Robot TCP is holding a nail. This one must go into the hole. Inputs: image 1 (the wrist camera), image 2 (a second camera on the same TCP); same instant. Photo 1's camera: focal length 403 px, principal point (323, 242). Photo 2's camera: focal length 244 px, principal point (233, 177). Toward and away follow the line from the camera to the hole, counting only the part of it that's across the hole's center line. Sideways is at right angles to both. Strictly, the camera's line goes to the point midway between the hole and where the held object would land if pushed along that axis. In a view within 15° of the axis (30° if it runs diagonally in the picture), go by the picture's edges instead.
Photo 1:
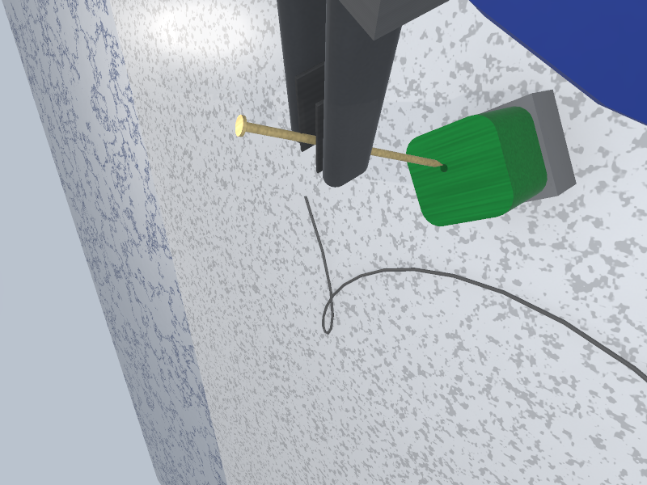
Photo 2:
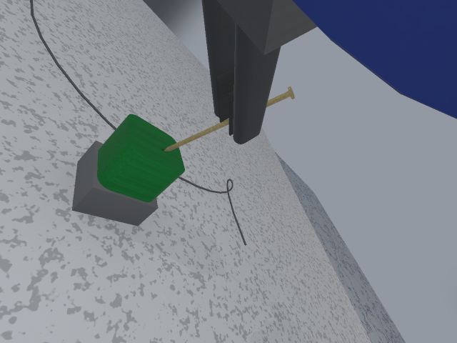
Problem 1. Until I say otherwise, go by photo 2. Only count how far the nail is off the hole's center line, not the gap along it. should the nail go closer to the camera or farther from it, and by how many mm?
farther from the camera, 1 mm
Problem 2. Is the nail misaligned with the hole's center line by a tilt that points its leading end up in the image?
Yes
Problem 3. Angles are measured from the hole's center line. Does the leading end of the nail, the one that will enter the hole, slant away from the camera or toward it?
away
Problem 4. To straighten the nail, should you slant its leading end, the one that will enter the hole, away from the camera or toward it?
toward
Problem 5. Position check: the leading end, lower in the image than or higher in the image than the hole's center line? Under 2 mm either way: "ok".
ok
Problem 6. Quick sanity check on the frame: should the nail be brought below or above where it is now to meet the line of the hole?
Above
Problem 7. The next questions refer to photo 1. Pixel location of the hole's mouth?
(443, 168)
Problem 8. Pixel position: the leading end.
(442, 164)
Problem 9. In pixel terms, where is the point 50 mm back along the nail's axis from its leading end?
(327, 142)
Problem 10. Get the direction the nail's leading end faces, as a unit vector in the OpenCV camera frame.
[0.84, 0.03, 0.55]
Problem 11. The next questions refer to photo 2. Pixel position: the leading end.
(164, 151)
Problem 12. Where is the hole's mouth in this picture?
(163, 150)
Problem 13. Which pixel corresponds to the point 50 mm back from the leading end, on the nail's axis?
(238, 117)
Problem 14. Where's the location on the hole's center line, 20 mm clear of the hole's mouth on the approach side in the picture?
(186, 127)
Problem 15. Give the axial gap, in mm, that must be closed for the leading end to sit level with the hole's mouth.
0 mm
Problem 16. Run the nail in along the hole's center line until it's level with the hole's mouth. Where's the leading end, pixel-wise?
(163, 151)
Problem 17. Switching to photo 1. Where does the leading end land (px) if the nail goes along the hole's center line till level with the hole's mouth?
(442, 164)
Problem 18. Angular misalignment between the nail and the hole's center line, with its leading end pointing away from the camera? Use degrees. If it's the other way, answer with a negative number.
-5
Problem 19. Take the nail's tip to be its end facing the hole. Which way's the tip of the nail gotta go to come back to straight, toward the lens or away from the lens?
Away
